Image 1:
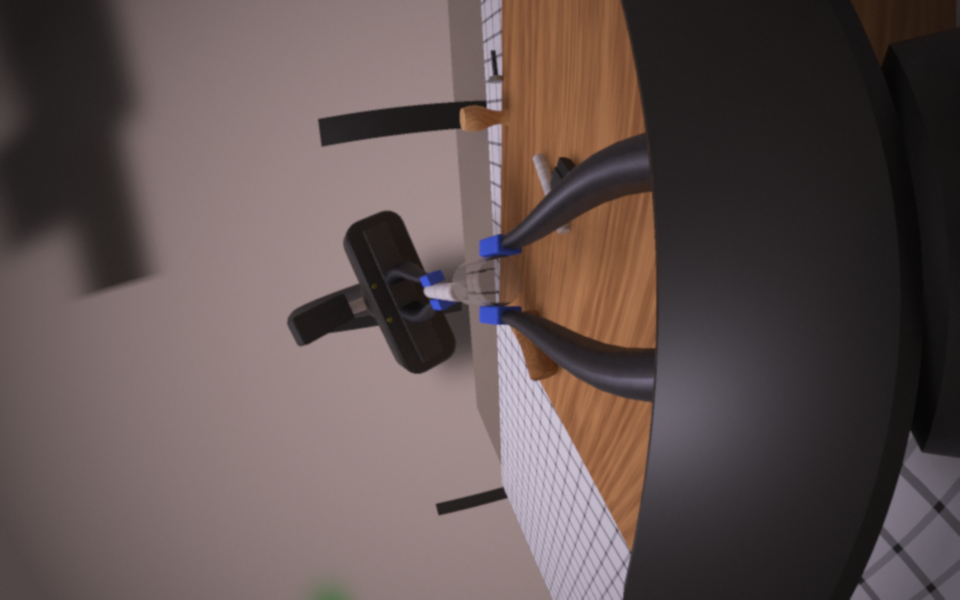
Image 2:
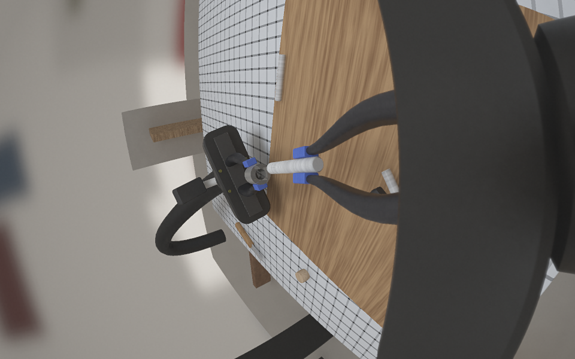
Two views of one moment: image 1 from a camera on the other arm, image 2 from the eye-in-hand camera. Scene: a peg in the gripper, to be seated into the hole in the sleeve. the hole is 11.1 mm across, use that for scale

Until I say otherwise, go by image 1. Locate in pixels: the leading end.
(458, 292)

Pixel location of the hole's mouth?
(473, 282)

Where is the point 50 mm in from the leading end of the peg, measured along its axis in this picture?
(437, 290)

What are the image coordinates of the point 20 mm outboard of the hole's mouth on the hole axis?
(457, 284)

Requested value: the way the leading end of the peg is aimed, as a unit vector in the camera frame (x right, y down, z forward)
[0.34, 0.04, -0.94]

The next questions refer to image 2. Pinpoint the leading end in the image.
(271, 168)

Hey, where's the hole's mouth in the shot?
(260, 174)

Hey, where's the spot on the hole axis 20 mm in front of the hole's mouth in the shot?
(266, 174)

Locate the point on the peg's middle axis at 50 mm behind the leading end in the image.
(301, 165)

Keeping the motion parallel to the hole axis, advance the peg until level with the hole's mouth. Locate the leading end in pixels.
(262, 169)

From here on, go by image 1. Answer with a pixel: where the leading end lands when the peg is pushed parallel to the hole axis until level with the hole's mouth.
(480, 291)

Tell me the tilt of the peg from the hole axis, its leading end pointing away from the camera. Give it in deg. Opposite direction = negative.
-5

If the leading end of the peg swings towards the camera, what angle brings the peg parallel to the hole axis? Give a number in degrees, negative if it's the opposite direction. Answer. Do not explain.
-5

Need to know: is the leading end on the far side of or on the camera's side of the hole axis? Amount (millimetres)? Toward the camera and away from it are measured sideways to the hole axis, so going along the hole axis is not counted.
far side, 3.3 mm

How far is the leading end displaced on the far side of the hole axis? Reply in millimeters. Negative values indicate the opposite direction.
3.3

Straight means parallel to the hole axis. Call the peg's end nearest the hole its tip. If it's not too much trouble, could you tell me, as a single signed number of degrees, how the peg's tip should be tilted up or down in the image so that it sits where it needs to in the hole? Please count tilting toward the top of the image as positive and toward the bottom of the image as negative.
+2°

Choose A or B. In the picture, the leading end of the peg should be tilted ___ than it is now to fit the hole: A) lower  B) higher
B

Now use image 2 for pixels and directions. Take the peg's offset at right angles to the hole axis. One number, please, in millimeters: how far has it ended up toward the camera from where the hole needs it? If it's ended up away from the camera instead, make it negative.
-2.0 mm

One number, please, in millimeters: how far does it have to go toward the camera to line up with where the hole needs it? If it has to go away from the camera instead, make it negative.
+2.0 mm
